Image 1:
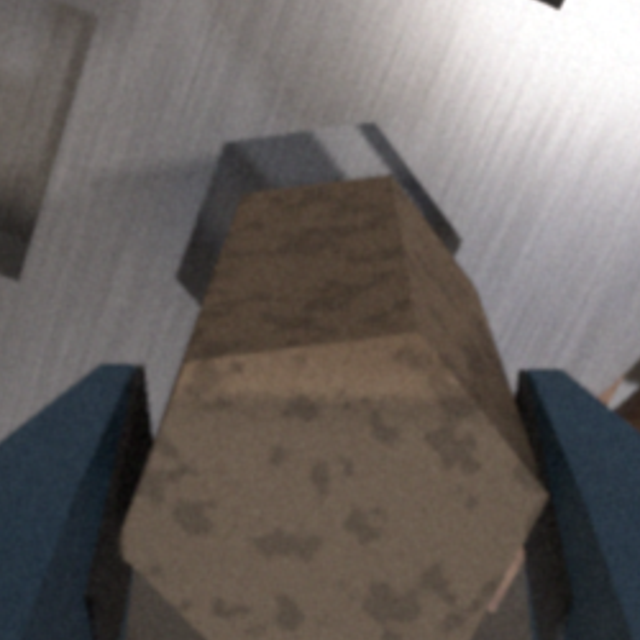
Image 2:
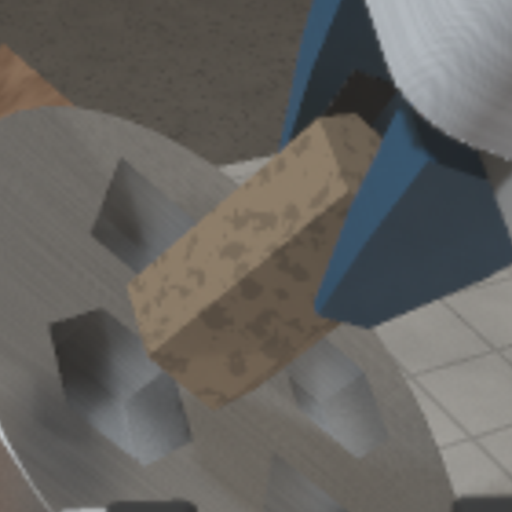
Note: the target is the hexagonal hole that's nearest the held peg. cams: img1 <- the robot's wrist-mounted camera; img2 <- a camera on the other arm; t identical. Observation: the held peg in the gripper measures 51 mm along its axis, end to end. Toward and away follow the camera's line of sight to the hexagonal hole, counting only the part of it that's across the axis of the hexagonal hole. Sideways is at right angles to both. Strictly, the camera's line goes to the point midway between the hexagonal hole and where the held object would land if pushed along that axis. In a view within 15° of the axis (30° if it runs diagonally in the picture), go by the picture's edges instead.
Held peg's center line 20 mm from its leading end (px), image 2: (263,280)

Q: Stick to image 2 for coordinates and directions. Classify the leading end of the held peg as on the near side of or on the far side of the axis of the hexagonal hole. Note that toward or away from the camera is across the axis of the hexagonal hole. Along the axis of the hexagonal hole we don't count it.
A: Near side

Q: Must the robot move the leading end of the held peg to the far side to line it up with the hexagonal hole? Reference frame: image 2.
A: Yes
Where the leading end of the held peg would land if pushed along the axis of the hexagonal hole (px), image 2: (124,393)
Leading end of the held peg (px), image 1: (334,305)
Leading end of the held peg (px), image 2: (191,339)
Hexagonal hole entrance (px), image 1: (318,259)
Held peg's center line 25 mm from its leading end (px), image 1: (333,389)
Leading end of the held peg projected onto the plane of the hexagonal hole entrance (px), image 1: (335,257)
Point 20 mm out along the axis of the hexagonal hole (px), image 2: (189,329)
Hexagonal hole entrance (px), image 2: (122,384)

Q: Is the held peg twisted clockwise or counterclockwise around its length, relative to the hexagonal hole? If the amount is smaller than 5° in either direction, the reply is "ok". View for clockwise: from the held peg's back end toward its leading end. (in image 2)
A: ok

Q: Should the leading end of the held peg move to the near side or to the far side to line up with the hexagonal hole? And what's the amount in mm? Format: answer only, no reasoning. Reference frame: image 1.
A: 0.4 mm to the far side

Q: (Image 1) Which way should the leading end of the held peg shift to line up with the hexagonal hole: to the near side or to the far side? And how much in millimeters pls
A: 0.4 mm to the far side
